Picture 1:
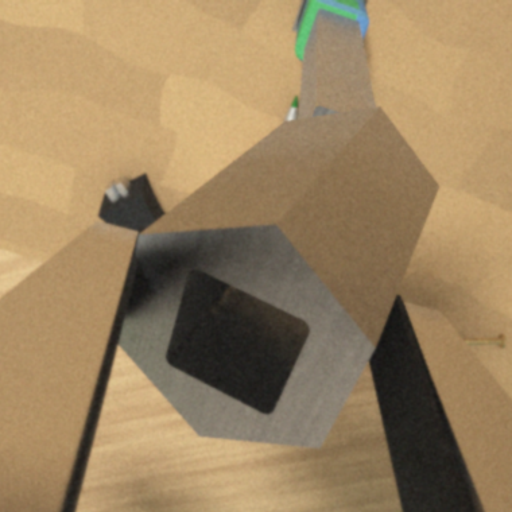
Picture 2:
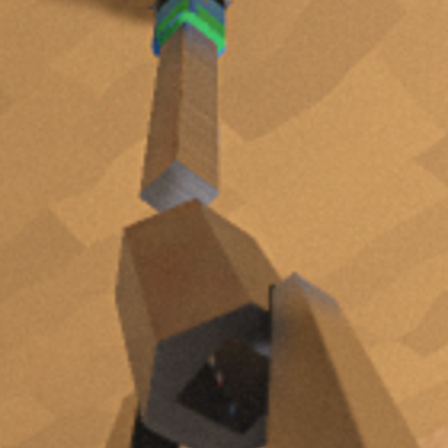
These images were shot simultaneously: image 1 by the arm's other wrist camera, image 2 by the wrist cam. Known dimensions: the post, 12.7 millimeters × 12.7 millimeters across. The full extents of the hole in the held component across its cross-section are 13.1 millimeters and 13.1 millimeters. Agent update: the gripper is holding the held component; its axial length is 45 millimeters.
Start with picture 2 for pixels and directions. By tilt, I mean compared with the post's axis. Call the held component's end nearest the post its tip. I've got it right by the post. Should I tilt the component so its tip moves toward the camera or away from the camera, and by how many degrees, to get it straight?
Tip toward the camera, 13.4°

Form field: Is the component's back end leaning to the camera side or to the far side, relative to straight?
The back end leans 13.4° to the camera side.

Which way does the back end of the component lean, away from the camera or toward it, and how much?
Toward the camera, 13.4 degrees.

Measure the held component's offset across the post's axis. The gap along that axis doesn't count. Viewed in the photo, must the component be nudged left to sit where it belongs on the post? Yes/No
Yes

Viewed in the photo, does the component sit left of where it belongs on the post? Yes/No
No

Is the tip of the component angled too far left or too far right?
Too far left

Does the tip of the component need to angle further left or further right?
Further right

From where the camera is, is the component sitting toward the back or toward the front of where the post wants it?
back
